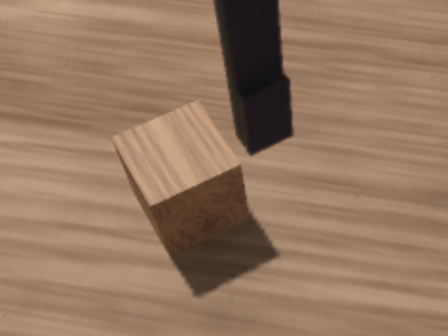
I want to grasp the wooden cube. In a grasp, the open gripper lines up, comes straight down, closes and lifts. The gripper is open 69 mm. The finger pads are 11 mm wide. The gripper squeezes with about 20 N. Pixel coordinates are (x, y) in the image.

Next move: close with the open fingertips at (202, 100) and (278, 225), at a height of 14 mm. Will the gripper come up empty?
Yes.
